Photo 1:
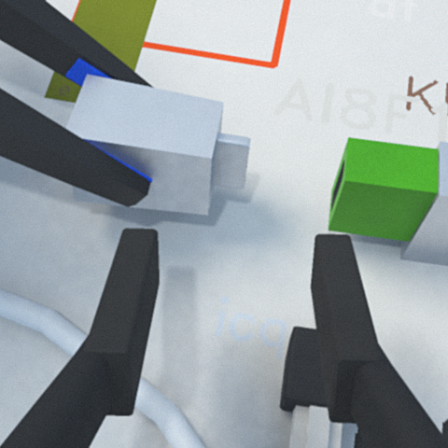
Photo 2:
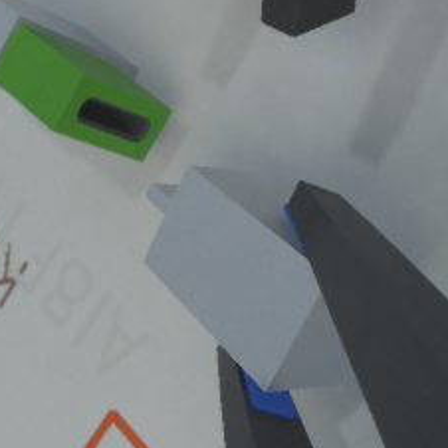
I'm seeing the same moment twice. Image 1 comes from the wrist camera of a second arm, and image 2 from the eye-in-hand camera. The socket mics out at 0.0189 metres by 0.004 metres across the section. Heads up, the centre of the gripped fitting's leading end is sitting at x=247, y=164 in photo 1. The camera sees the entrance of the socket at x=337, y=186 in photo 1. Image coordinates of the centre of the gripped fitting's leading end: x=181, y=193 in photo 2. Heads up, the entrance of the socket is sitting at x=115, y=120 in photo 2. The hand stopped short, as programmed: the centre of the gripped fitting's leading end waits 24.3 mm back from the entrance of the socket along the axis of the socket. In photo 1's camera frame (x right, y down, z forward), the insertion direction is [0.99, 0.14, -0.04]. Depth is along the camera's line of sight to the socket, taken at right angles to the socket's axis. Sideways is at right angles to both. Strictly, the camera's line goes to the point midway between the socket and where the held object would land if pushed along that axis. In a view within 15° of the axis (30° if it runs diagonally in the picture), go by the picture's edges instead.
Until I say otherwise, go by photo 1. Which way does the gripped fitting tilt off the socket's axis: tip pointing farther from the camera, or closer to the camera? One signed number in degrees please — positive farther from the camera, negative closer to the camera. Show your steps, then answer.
If it were straight, the gripped fitting would be seen about 92° from end-on
It's seen about 91° from end-on
Its rear end leans 92 - 91 = 1° closer to the camera, so its tip points farther from the camera
So: 1
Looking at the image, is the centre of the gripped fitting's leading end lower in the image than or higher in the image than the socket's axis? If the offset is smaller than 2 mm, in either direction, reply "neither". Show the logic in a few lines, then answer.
Tip at x=247, y=164, socket at x=337, y=186
Gap along the axis ≈ 24.3 mm
Pushed straight in, it lands at x=338, y=176
Its miss has a component of 9.9 px up in the image
Scale that way ≈ 3.8 px/mm
Offset = 9.9 / 3.8 = 2.6 mm
So: Higher
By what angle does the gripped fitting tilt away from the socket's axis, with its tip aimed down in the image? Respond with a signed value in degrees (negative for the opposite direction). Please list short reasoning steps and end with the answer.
Tip at x=247, y=164
30 mm back along its center line: x=136, y=147
If it were straight, that would be at x=136, y=149
The difference has a component of 2.2 px up in the image
At about 3.76 px/mm, that's 2.2 / 3.76 = 0.6 mm
Its rear end leans asin(0.6 / 30) = 1° that way, so its tip points down in the image
So: 1
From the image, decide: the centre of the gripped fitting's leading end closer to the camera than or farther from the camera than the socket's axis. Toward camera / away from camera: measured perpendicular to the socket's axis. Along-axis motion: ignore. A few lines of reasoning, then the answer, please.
Photo 1: tip at x=247, y=164, socket at x=337, y=186
Photo 2: tip at x=181, y=193, socket at x=115, y=120
Let g be the gap along the axis, d the offset away from photo 1's camera, and s the offset downward in photo 1
s ≈ -2.6 mm
In photo 1 it looks 24.3 mm out along the axis: 0.99 g + 0.1 d = 24.3
In photo 2 it looks 18.0 mm out along the axis: 0.74 g + 0.64 d + 0.22 s = 18.0
Solving: g = 24.5 mm, d = 0.7 mm
So: Farther
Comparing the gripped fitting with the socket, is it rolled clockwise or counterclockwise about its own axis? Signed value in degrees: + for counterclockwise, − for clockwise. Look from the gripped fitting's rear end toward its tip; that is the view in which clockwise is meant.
10
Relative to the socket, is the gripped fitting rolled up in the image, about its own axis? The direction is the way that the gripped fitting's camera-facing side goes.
Yes
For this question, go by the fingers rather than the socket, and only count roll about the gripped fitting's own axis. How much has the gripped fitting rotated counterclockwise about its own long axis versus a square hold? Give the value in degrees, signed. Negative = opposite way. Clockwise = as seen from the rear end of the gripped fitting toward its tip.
0
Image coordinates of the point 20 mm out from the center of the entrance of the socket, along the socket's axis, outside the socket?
x=262, y=176
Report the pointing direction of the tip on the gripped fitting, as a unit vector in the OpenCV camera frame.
[0.99, 0.15, -0.03]
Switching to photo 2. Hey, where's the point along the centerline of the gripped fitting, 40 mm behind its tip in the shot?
x=324, y=315
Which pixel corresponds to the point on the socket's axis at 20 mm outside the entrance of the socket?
x=176, y=170
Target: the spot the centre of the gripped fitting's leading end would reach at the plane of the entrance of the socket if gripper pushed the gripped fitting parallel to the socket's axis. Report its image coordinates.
x=106, y=131
